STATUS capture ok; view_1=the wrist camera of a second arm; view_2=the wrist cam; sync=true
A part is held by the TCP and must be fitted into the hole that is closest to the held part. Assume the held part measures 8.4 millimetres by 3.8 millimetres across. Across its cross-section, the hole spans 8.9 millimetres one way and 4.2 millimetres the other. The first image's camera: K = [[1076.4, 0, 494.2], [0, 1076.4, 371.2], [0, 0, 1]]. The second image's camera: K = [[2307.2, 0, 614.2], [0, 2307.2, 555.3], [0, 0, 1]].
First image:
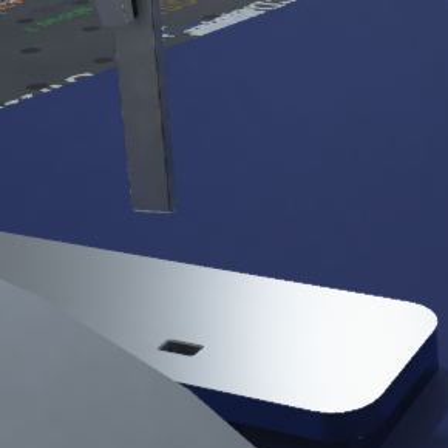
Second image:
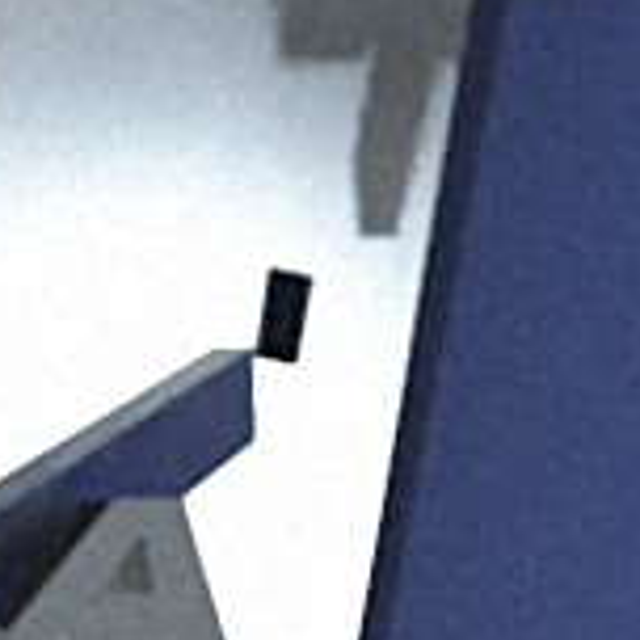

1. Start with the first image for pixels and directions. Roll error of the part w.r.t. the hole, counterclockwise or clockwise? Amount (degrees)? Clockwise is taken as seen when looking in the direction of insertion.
12 degrees counterclockwise
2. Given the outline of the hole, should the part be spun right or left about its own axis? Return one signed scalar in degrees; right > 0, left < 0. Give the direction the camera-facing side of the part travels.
-12
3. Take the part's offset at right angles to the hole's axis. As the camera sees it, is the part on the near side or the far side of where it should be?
the near side
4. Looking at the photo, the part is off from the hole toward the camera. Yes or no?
Yes
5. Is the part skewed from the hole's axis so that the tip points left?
Yes
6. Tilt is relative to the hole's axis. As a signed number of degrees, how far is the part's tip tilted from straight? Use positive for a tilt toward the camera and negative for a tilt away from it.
+8°
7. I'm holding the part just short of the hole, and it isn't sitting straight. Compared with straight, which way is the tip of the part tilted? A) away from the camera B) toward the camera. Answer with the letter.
B
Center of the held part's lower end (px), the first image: [155, 210]
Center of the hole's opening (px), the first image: [180, 347]
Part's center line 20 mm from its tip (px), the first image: [145, 112]
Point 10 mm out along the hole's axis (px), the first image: [173, 308]
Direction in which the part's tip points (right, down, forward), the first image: [-0.03, 0.92, 0.38]
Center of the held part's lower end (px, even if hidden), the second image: [237, 393]
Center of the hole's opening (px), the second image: [283, 316]
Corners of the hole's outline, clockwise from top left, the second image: [268, 268], [312, 277], [297, 364], [254, 356]
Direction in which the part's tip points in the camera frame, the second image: [0.17, -0.29, 0.94]
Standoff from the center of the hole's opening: 33 mm
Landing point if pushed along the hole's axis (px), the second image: [290, 314]
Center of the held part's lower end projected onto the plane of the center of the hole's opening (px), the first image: [180, 349]
